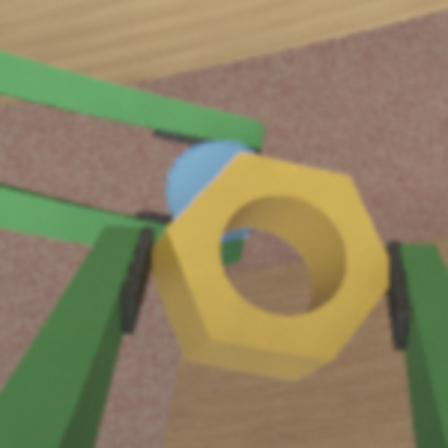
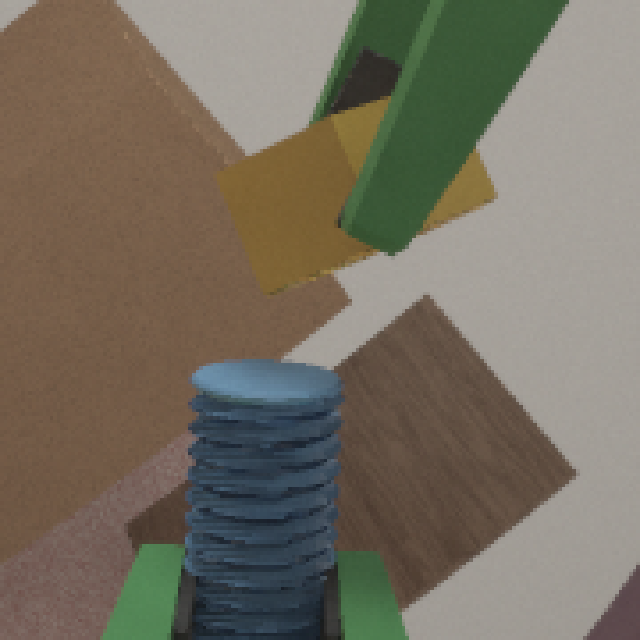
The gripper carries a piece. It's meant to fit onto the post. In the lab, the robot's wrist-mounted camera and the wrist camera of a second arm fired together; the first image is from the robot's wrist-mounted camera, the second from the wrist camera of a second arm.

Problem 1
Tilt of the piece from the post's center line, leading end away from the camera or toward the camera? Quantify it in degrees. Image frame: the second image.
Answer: Toward, 10°

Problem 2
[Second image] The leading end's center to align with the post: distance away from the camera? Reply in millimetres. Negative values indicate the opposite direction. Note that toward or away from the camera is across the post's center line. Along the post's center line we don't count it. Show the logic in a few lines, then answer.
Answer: Leading end at [380, 250], post at [267, 375]
Gap along the axis ≈ 15.5 mm
Pushed straight on, it lands at [375, 363]
Its miss has a component of 16.5 px away from the camera
Scale that way ≈ 1.78 px/mm
Offset = 16.5 / 1.78 = 9.3 mm
Answer: -9.3

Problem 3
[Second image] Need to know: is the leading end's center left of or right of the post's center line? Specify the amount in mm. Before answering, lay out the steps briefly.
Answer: Leading end at [380, 250], post at [267, 375]
Gap along the axis ≈ 15.5 mm
Pushed straight on, it lands at [375, 363]
Its miss has a component of 106.8 px right
Scale that way ≈ 7.68 px/mm
Offset = 106.8 / 7.68 = 13.9 mm
Answer: Right, 13.9 mm

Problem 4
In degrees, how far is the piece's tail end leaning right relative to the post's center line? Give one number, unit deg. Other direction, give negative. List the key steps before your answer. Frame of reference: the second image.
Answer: Leading end at [380, 250]
10 mm back along its center line: [351, 182]
If it were straight, that would be at [382, 176]
The difference has a component of 31.3 px left
At about 7.5 px/mm, that's 31.3 / 7.5 = 4.2 mm
Its tail end leans asin(4.2 / 10) = 25° that way, so its leading end points right
Answer: -25
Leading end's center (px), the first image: [253, 283]
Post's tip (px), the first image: [218, 191]
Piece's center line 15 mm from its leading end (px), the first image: [280, 258]
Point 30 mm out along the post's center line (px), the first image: [217, 196]
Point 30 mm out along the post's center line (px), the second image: [276, 143]
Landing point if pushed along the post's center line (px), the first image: [251, 274]

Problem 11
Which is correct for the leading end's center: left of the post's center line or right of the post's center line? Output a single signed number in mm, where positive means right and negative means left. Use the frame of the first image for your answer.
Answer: 6.0

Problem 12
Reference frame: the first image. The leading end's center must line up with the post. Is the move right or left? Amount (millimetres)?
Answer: Left, 6.0 mm
